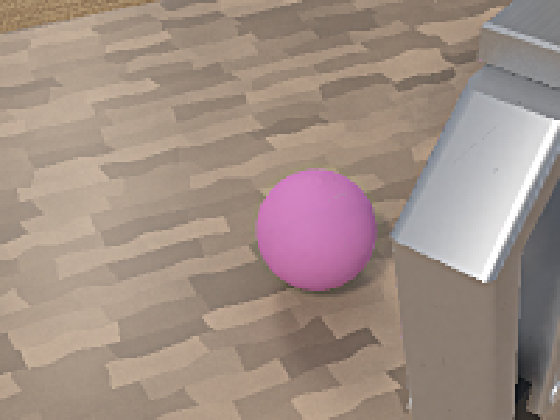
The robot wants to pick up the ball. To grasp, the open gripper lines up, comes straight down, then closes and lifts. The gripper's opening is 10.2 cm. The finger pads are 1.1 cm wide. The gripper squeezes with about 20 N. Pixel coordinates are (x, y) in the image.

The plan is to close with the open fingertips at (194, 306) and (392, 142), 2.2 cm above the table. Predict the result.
It's held firmly, and lifts cleanly.
